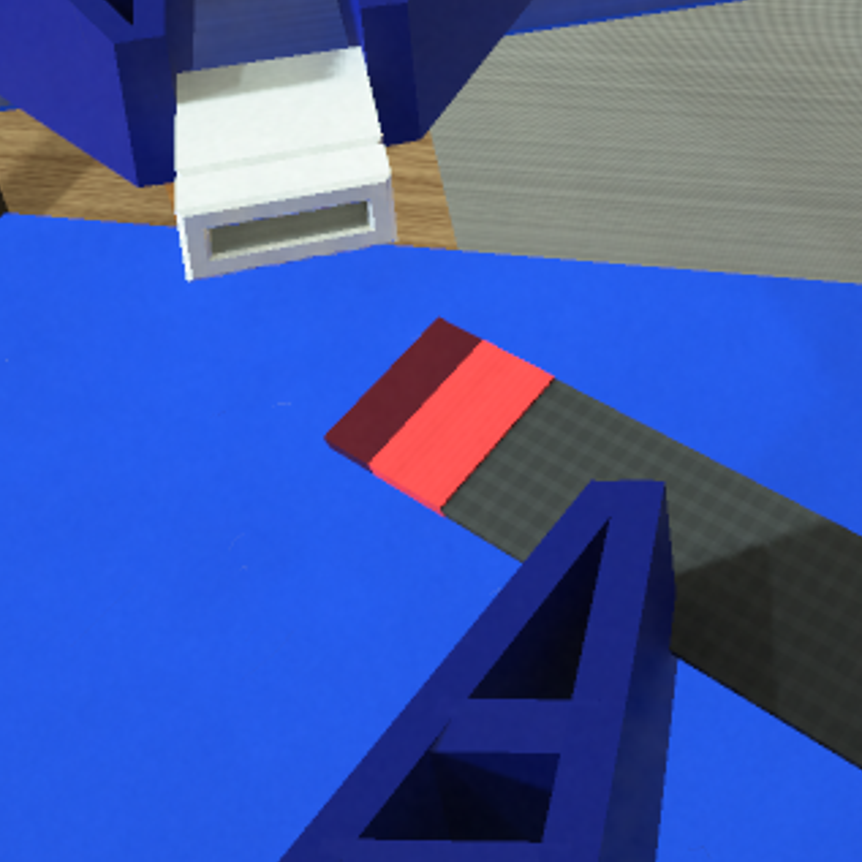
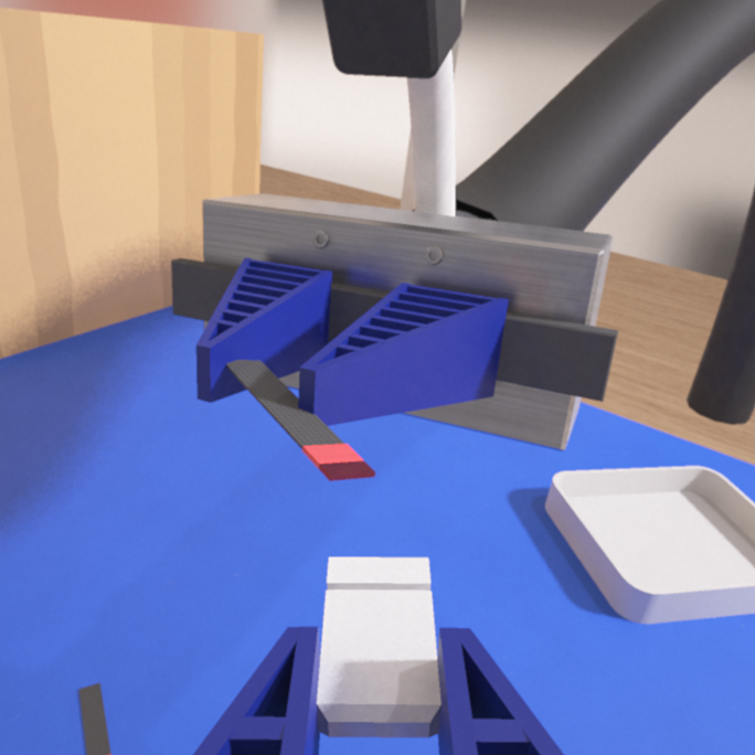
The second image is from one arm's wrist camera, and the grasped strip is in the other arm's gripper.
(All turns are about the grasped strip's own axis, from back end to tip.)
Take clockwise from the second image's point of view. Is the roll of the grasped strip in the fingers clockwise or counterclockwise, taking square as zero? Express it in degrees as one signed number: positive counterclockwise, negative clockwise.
-19
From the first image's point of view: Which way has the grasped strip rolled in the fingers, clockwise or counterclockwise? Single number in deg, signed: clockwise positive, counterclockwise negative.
-19
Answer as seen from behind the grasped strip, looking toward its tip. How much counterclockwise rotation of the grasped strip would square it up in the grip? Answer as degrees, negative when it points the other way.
-19
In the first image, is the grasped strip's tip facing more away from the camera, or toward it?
away
